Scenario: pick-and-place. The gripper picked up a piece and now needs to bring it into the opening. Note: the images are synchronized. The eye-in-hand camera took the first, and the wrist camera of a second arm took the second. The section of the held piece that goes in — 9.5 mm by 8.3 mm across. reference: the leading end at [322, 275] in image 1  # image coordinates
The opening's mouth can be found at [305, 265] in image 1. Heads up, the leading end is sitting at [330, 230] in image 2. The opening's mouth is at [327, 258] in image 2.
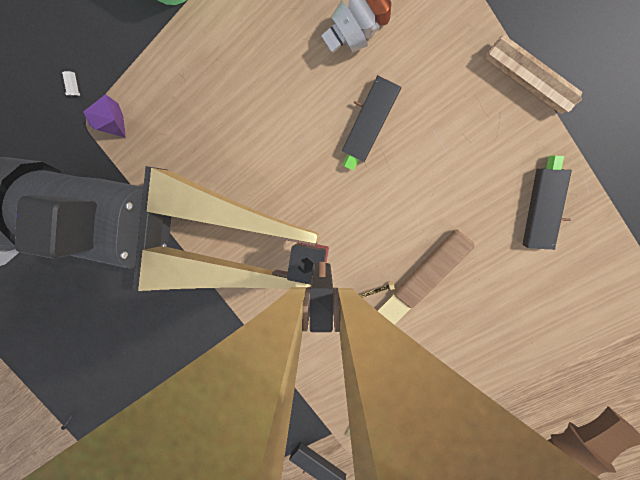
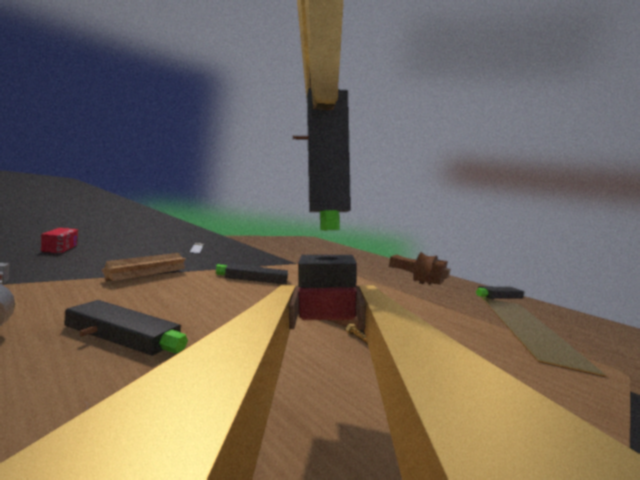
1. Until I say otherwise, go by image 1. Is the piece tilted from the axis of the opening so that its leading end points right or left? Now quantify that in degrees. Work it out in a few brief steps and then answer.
Leading end at [322, 275]
50 mm back along its center line: [321, 300]
If it were straight, that would be at [307, 299]
The difference has a component of 14.4 px right
At about 2.14 px/mm, that's 14.4 / 2.14 = 6.7 mm
Its back end leans asin(6.7 / 50) = 8° that way, so its leading end points left
So: 8° left

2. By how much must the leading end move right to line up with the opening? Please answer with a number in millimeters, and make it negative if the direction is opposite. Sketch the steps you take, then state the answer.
Leading end at [322, 275], opening at [305, 265]
Gap along the axis ≈ 11.1 mm
Pushed straight in, it lands at [324, 271]
Its miss has a component of 18.9 px right
Scale that way ≈ 1.52 px/mm
Offset = 18.9 / 1.52 = 12.4 mm
So: -12.4

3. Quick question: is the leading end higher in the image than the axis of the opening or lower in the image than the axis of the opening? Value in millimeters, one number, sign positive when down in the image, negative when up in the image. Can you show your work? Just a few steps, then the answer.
Leading end at [322, 275], opening at [305, 265]
Gap along the axis ≈ 11.1 mm
Pushed straight in, it lands at [324, 271]
Its miss has a component of 5.4 px down in the image
Scale that way ≈ 1.51 px/mm
Offset = 5.4 / 1.51 = 3.6 mm
So: 3.6

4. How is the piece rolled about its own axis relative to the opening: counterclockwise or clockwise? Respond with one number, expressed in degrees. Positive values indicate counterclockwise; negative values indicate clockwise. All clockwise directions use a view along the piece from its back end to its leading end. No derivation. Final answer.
8

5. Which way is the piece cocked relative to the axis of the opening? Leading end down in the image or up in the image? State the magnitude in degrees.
0°

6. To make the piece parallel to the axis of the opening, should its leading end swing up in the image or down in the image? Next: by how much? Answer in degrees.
0°
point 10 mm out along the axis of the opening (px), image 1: [302, 268]
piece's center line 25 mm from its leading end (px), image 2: [328, 177]
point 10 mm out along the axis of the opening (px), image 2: [327, 235]
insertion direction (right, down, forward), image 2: [0.00, 0.99, 0.11]
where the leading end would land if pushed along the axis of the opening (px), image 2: [330, 253]

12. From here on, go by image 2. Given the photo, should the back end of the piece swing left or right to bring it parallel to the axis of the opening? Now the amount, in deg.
1° right
